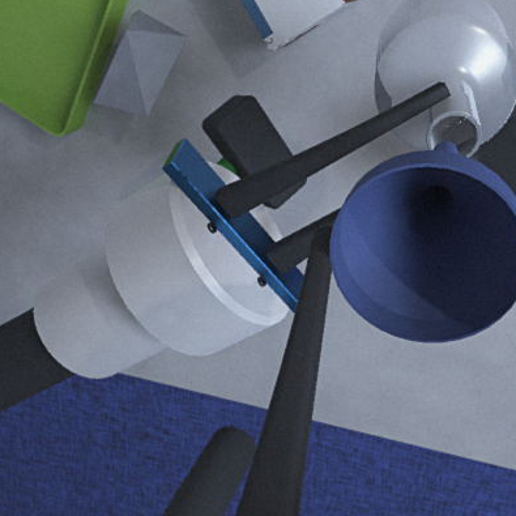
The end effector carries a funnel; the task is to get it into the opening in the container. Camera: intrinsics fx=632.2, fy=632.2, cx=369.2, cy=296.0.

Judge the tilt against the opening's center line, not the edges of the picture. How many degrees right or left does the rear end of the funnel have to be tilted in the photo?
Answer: 4.9° right.

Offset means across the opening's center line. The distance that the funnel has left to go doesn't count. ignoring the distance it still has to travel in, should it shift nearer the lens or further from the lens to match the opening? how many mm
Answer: further from the lens, 1.2 mm

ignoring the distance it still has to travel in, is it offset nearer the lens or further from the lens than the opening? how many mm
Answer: nearer the lens, 1.2 mm

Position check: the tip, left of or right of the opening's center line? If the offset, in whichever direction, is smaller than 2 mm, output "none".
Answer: Left

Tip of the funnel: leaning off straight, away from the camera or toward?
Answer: Away

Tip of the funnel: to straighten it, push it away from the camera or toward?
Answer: Toward
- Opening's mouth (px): [453, 137]
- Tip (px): [445, 153]
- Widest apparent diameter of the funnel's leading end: 25 px
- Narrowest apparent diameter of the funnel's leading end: 24 px
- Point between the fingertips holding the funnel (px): [427, 237]
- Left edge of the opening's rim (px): [430, 142]
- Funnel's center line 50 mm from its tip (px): [436, 204]
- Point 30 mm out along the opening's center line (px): [459, 176]
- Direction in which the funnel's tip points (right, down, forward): [0.15, -0.50, 0.85]
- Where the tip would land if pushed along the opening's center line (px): [443, 136]
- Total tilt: 11.6°
